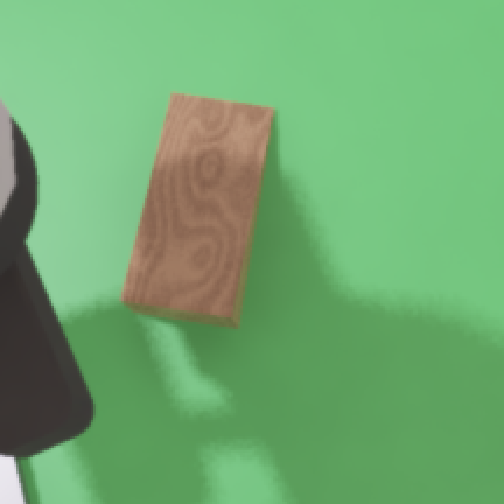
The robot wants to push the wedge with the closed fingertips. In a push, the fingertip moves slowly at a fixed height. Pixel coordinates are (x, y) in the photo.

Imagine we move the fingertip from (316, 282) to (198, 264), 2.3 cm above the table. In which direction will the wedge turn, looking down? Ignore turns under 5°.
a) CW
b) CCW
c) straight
a
